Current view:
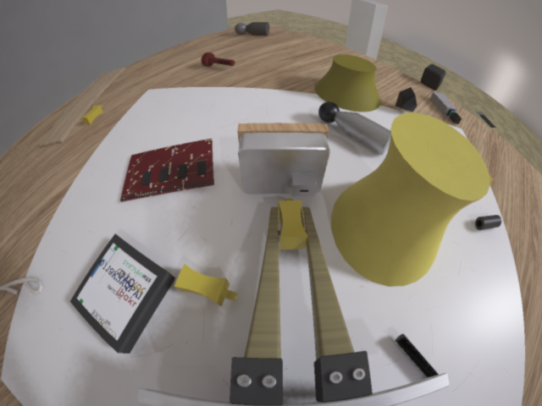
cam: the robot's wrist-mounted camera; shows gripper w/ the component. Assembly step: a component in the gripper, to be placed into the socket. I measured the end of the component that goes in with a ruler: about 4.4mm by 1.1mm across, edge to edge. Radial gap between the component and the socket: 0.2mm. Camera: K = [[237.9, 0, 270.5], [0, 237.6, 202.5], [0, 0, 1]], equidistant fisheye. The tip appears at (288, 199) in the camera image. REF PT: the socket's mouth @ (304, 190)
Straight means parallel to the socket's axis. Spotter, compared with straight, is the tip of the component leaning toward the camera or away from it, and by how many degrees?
Away from the camera, 8.8°

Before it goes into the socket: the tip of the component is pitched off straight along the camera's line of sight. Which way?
Away from the lens

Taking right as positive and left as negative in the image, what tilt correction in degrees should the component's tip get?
2.0°

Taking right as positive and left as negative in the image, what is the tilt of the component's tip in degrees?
-2.0°

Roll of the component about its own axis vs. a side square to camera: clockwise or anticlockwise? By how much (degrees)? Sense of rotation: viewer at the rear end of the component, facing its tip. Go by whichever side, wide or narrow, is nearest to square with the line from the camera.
Unclear from this view: probably between 42.0 deg clockwise and 7.0 deg anticlockwise. I'd look again from closer, or from another side.

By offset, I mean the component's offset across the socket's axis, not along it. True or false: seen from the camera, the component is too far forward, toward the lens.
False

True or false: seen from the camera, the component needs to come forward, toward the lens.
True

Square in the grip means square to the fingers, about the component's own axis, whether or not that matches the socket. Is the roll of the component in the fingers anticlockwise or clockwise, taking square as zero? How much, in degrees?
Can't tell exactly from this view: probably between 17.0 deg clockwise and 33.0 deg anticlockwise. A closer look or another angle would help.

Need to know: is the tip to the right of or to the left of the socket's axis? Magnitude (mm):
9 mm left

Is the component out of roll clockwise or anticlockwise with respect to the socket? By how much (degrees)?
Hard to tell from this view: somewhere between 33.0 deg clockwise and 16.0 deg anticlockwise. A closer look or another angle would help.
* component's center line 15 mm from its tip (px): (290, 219)
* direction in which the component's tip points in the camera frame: [-0.02, -0.73, 0.69]
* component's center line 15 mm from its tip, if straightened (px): (290, 222)
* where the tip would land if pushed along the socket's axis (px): (288, 196)
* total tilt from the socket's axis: 9.0 deg
